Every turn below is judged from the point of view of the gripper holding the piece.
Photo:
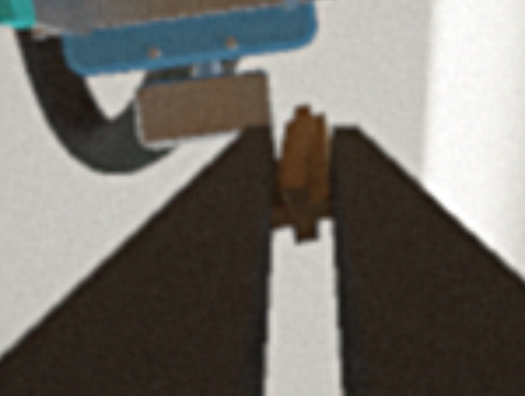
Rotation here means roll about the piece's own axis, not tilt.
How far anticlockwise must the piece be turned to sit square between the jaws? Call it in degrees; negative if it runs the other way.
-13
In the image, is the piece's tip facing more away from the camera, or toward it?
away
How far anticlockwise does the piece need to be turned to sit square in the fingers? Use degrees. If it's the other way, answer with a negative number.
-13
